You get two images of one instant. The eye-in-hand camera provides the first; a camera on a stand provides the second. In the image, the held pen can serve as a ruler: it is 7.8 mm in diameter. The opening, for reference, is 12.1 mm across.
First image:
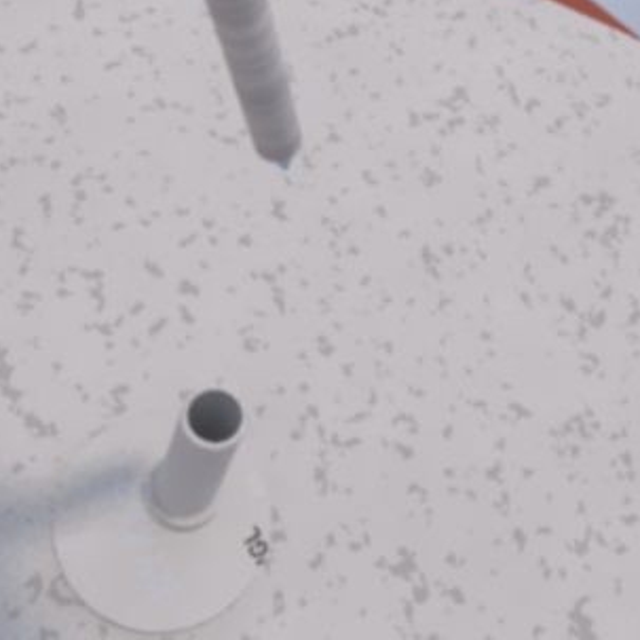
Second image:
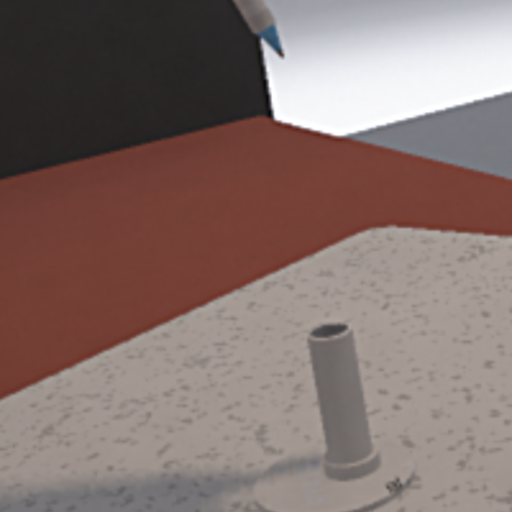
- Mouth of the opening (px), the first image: (214, 415)
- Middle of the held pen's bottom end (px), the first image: (285, 168)
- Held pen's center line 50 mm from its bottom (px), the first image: (242, 16)
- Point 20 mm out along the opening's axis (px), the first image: (230, 376)
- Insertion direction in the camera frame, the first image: [-0.28, 0.64, 0.72]
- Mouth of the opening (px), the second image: (329, 330)
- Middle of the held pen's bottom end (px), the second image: (283, 57)
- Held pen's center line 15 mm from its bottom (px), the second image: (258, 16)
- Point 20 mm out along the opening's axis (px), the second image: (318, 270)
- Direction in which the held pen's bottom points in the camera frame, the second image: [0.48, 0.84, 0.23]
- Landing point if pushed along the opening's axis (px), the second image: (329, 323)
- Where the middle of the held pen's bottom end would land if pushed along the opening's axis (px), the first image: (205, 387)

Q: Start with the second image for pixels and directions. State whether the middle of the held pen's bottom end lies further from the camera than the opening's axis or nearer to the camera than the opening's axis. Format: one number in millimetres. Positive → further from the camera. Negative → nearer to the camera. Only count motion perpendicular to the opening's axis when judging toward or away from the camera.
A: 7

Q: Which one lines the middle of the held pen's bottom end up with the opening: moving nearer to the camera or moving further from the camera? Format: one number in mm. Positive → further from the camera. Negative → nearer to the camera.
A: -7

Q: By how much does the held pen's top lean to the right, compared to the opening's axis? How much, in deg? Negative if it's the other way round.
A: -21

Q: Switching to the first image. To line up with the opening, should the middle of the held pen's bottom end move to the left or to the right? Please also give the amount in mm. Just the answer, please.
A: Right, 4 mm
